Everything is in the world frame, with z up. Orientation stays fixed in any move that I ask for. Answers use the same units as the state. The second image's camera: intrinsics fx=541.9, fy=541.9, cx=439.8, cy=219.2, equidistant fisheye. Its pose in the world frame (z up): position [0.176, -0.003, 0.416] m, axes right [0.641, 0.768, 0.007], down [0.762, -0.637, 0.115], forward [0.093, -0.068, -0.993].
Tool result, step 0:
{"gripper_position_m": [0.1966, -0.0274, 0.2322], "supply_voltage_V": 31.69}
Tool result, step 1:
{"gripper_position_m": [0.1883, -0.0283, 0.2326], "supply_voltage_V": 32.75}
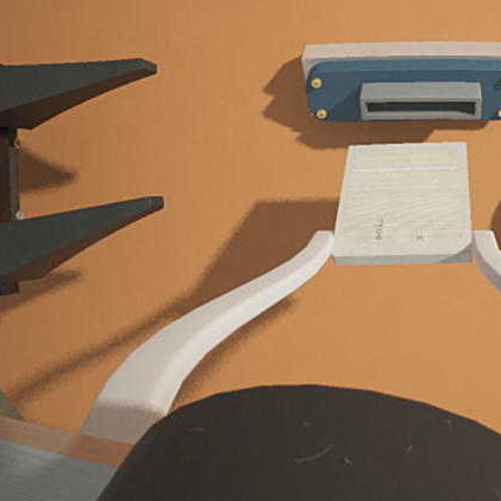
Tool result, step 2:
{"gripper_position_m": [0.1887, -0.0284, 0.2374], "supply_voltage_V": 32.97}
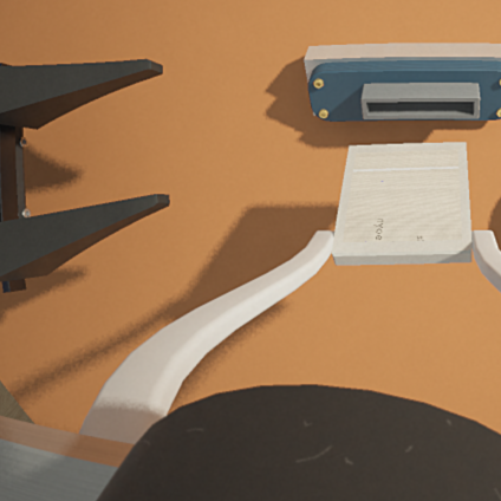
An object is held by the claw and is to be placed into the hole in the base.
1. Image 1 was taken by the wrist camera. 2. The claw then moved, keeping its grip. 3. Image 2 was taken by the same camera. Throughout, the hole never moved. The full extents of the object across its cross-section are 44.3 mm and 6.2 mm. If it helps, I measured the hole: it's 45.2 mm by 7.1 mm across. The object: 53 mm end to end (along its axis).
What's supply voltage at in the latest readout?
32.97 V
